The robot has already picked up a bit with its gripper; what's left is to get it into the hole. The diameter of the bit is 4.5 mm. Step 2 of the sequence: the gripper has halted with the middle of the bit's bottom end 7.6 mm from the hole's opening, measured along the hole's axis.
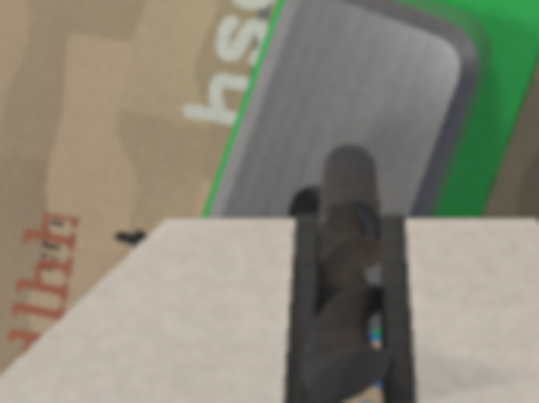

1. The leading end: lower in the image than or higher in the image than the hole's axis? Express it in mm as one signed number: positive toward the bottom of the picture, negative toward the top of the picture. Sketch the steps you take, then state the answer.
Leading end at [349, 169], hole at [316, 213]
Gap along the axis ≈ 7.6 mm
Pushed straight in, it lands at [363, 156]
Its miss has a component of 57.7 px toward the top of the picture
Scale that way ≈ 11.12 px/mm
Offset = 57.7 / 11.12 = 5.2 mm
Answer: -5.2

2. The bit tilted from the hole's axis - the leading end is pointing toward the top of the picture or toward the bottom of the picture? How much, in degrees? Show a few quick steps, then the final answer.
Leading end at [349, 169]
50 mm back along its center line: [349, 353]
If it were straight, that would be at [182, 321]
The difference has a component of 28.3 px toward the bottom of the picture
At about 20.27 px/mm, that's 28.3 / 20.27 = 1.4 mm
Its rear end leans asin(1.4 / 50) = 2° that way, so its leading end points toward the top of the picture
Answer: up, 2°

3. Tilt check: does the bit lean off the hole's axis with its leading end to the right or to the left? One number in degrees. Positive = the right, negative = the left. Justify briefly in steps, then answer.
Leading end at [349, 169]
50 mm back along its center line: [349, 353]
If it were straight, that would be at [182, 321]
The difference has a component of 164.0 px to the right
At about 19.73 px/mm, that's 164.0 / 19.73 = 8.3 mm
Its rear end leans asin(8.3 / 50) = 10° that way, so its leading end points to the left
Answer: -10

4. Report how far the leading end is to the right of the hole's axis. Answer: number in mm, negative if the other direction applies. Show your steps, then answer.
Leading end at [349, 169], hole at [316, 213]
Gap along the axis ≈ 7.6 mm
Pushed straight in, it lands at [363, 156]
Its miss has a component of 47.8 px to the right
Scale that way ≈ 10.93 px/mm
Offset = 47.8 / 10.93 = 4.4 mm
Answer: 4.4

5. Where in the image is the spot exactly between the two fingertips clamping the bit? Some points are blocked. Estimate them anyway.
[350, 280]

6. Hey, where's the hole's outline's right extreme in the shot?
[343, 213]

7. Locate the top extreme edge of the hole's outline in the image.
[316, 185]

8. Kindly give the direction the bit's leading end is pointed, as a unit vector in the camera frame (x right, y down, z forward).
[0.00, -0.02, 1.00]

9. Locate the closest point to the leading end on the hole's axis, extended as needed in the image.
[299, 229]
